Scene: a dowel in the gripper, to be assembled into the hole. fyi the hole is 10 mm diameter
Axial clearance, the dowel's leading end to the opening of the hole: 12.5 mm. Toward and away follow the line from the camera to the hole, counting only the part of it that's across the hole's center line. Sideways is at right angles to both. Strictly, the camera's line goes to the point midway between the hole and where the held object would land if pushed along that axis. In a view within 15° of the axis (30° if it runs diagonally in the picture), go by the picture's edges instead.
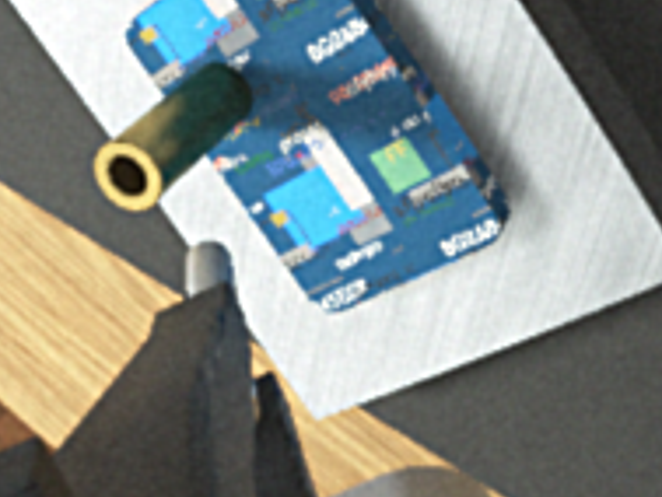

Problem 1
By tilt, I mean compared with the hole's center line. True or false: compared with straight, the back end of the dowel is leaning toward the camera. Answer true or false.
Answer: true
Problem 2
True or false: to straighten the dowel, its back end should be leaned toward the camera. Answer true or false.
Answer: false
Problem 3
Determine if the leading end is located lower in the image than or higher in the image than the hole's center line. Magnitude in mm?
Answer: 25 mm lower
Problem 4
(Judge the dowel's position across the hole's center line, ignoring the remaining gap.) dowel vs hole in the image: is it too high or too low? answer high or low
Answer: low
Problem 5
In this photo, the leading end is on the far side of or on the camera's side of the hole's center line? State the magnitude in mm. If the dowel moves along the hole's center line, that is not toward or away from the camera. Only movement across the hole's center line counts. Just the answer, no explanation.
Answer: 12 mm to the camera's side
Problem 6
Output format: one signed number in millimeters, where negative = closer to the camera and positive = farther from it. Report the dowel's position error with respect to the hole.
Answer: -12
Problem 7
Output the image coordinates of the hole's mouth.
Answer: (127, 176)
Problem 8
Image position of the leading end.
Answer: (209, 259)
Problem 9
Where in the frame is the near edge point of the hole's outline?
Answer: (139, 164)
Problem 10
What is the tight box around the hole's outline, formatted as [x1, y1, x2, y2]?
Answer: [107, 155, 146, 196]
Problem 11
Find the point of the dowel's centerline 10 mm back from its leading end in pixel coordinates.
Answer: (211, 274)
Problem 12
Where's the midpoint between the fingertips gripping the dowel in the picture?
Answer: (222, 361)
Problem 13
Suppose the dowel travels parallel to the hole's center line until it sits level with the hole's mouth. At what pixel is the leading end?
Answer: (236, 230)
